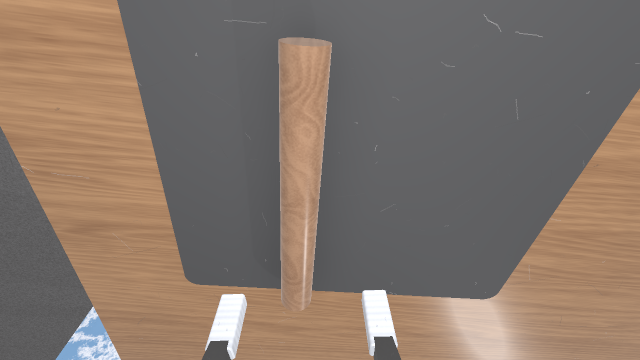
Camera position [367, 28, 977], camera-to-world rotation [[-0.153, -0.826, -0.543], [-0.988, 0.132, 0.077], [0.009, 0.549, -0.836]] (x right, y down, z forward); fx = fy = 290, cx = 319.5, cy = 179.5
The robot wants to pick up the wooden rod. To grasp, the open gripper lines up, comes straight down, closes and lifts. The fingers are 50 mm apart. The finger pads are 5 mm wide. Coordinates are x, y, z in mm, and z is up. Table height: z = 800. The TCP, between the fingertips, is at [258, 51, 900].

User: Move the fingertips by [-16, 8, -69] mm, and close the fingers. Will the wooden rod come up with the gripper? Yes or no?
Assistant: No

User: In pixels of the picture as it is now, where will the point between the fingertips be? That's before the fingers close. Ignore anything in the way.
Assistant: [299, 220]

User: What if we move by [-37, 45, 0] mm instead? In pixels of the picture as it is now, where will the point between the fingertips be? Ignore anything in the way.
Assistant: [231, 350]

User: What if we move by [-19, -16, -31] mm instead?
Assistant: [340, 265]
